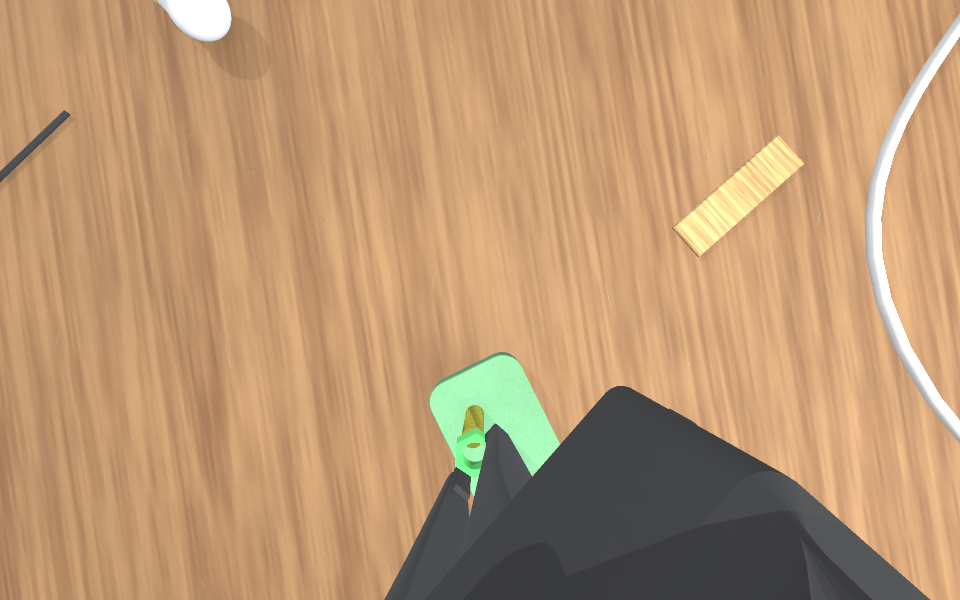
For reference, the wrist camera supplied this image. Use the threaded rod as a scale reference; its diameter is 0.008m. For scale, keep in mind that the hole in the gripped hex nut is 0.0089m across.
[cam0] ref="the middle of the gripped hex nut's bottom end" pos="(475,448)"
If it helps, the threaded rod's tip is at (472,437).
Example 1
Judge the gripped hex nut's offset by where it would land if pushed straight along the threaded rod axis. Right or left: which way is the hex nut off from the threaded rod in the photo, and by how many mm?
Right, 1 mm

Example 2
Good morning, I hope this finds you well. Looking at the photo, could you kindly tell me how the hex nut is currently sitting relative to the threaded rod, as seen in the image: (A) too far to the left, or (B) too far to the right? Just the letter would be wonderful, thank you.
B

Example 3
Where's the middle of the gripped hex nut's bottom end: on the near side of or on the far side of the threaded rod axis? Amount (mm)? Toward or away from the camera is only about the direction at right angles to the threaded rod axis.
3 mm to the far side

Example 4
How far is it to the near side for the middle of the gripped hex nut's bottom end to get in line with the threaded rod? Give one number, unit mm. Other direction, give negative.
3

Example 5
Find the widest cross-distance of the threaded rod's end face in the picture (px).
22

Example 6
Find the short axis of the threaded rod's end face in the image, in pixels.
22

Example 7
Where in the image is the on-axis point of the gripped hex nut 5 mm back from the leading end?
(475,454)

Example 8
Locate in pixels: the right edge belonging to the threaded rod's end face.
(483,438)

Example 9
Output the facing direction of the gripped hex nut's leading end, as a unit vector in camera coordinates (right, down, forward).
[0.00, 0.01, 1.00]

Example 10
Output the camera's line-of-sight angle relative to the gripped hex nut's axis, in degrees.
19

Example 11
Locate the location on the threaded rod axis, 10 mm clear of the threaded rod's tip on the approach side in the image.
(471,447)

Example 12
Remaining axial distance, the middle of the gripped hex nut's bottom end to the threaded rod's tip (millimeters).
2 mm

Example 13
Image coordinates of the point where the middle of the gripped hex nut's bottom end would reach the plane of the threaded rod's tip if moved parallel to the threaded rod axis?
(475,446)

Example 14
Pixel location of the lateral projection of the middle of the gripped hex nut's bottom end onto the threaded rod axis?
(472,439)

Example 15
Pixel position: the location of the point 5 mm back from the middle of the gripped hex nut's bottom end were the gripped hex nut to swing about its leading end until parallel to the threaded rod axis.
(474,453)
